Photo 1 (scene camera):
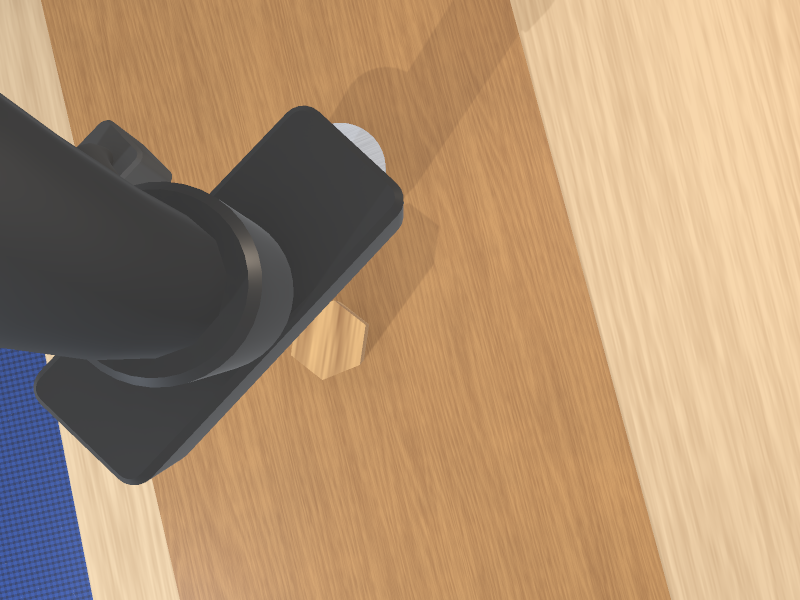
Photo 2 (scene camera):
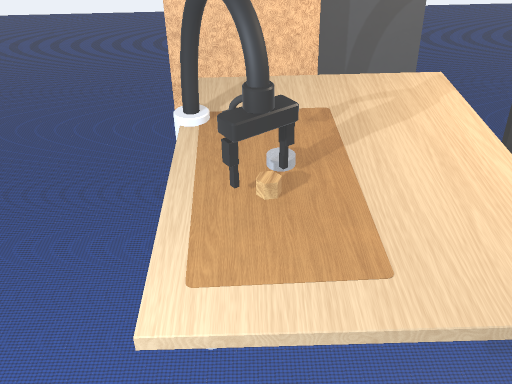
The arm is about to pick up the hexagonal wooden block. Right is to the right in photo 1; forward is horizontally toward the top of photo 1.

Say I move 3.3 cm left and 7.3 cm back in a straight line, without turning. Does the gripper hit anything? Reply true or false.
true
